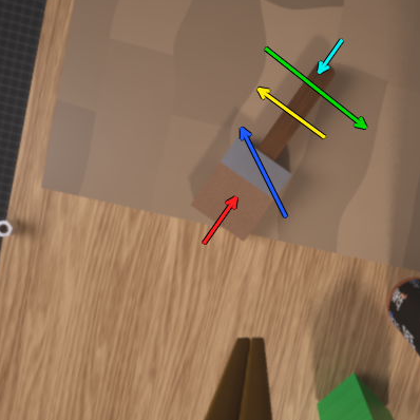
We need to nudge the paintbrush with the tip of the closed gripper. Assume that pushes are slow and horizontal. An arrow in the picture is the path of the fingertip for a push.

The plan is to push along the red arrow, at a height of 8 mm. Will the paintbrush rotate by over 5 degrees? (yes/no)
no
